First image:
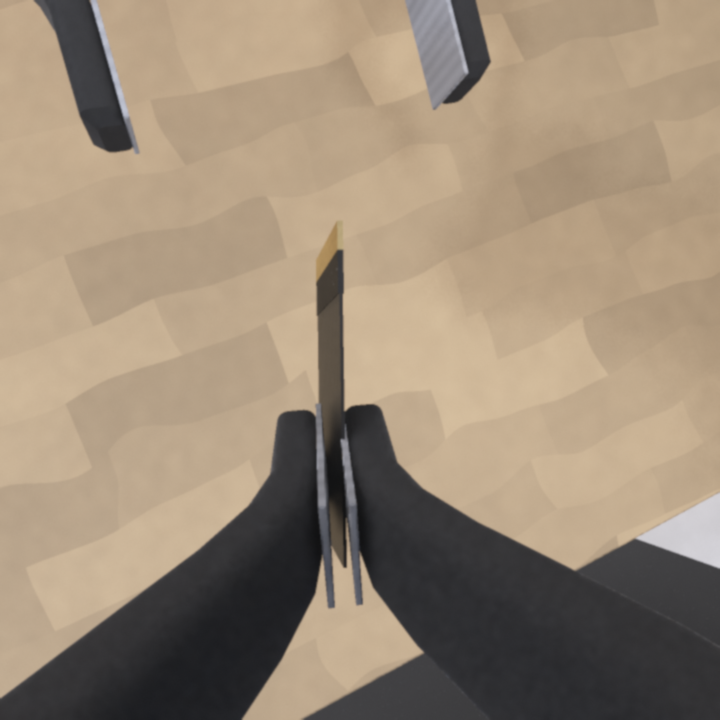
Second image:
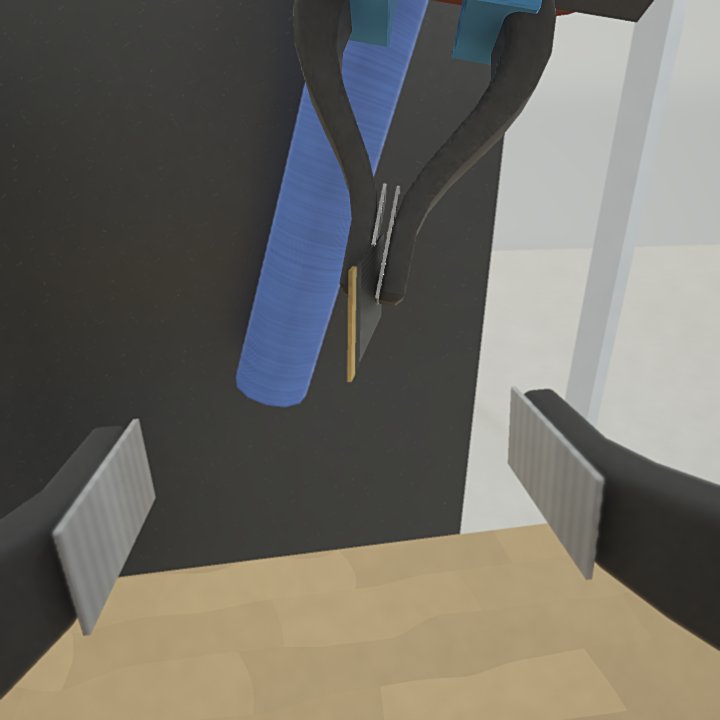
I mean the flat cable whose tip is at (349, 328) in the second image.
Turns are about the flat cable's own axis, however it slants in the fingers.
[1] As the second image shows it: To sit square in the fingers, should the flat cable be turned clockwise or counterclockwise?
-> clockwise
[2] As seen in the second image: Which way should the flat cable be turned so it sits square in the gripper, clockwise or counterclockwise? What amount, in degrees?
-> 8° clockwise
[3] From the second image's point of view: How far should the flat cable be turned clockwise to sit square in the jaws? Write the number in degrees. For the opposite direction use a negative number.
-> +8
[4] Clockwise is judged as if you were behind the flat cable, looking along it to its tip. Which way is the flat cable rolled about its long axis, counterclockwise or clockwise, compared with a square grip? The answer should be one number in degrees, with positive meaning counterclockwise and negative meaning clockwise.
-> -8
